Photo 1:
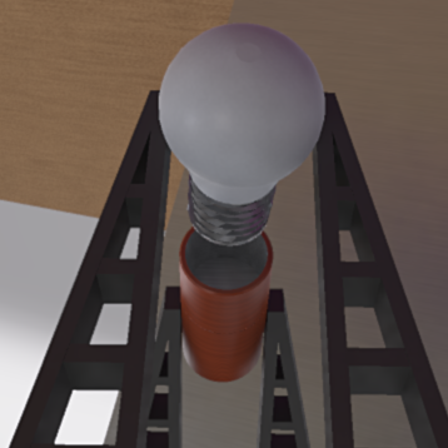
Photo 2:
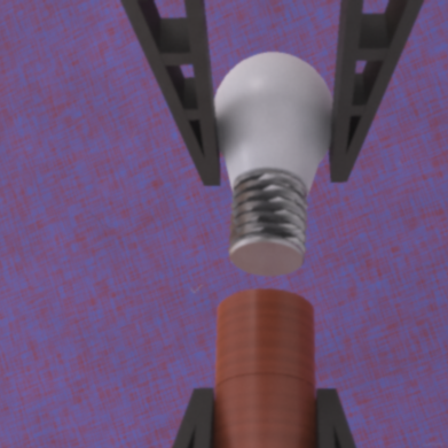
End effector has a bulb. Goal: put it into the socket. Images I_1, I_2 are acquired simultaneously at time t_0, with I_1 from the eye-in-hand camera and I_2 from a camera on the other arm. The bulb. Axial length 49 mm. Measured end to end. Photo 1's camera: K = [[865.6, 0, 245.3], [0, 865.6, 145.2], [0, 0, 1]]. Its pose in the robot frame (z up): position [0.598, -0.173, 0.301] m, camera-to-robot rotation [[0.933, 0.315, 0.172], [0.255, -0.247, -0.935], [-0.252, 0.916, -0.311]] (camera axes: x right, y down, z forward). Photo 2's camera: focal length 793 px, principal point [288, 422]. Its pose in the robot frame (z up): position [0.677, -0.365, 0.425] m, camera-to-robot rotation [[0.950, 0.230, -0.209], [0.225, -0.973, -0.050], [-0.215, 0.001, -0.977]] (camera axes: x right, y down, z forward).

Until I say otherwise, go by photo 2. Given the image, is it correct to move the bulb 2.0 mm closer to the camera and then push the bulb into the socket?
Not yet. Tilt the bulb's rear end 2.2° left and 2.9° farther from the camera, pivoting on its leading end. Then make that move, and slide it straight in.
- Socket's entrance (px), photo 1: [226, 252]
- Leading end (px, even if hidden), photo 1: [228, 210]
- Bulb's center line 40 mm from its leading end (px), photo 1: [244, 88]
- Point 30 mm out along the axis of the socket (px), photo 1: [230, 170]
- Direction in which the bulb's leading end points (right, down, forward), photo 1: [-0.08, 0.57, 0.82]
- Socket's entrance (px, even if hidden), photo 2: [265, 310]
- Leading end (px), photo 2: [266, 259]
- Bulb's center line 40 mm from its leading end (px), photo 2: [274, 101]
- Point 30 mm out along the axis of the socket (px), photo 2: [266, 187]
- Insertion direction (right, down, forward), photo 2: [0.00, 0.94, -0.33]
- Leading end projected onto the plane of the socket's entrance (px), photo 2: [266, 315]
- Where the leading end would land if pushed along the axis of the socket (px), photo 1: [227, 244]
